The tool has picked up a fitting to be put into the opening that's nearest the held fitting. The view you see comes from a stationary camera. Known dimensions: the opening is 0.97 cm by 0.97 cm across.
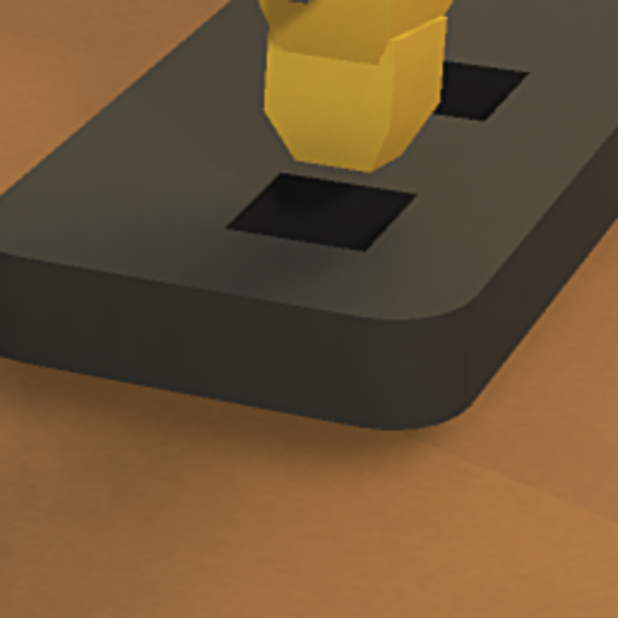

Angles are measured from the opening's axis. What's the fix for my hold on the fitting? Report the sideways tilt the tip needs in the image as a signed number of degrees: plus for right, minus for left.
3°
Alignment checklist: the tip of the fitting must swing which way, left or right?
right
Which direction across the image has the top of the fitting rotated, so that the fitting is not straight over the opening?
Right
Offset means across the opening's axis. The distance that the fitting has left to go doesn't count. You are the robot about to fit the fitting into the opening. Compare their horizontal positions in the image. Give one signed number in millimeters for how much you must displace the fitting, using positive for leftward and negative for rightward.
+1.6 mm
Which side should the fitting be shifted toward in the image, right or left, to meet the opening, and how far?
Left, 1.6 mm
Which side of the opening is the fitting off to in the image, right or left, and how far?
Right, 1.6 mm
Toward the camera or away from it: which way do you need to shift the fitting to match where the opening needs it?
Away
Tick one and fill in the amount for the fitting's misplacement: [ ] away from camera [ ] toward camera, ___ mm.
Toward camera, 0.7 mm
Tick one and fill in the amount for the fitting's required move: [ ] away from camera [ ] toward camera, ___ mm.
Away from camera, 0.7 mm
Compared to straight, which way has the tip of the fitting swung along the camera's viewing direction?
Toward the camera
